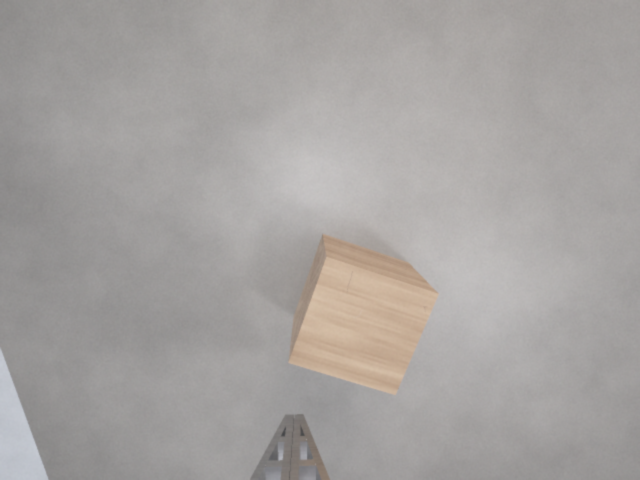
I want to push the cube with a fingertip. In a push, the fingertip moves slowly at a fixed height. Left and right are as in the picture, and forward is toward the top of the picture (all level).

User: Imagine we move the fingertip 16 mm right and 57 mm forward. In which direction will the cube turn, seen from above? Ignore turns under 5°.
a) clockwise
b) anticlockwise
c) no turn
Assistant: a

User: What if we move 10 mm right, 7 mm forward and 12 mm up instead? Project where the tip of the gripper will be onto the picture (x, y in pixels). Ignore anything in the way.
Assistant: [315, 428]

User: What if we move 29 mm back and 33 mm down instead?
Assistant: [297, 428]

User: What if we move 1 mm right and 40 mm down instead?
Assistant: [299, 375]

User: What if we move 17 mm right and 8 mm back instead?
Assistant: [332, 437]

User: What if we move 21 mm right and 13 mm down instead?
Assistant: [337, 404]

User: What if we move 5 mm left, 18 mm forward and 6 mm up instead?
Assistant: [281, 395]
